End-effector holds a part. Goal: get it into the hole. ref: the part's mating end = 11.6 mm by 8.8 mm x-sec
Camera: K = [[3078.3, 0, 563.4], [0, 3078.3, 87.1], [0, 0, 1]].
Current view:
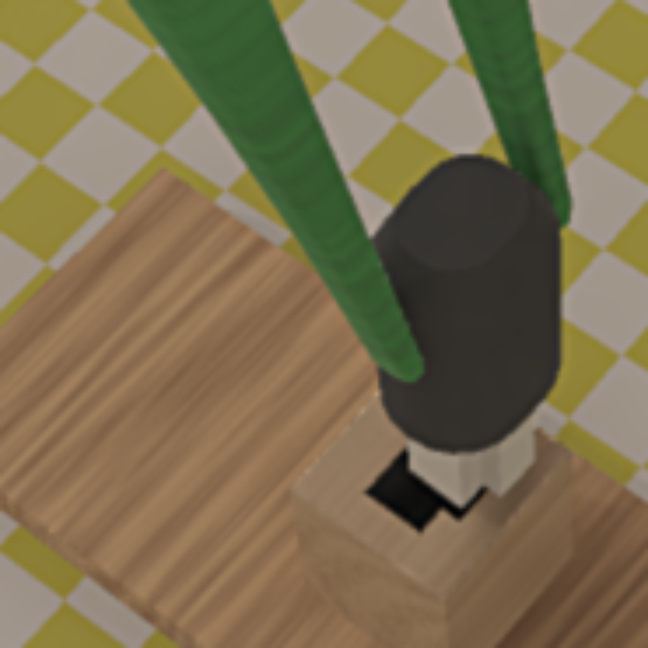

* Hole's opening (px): (431, 468)
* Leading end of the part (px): (474, 448)
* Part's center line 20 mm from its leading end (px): (469, 348)
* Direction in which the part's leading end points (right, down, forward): [0.00, 0.57, 0.82]
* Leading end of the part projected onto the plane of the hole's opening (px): (475, 454)
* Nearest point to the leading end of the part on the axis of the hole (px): (431, 463)
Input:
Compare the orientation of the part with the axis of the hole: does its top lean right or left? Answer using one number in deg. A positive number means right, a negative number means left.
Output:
0
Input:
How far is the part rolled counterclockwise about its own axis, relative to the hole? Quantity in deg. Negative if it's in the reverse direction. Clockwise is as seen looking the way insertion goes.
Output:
-2
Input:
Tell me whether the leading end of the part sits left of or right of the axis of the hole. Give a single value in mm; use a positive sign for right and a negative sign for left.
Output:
+4
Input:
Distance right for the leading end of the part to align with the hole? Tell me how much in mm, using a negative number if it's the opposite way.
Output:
-4
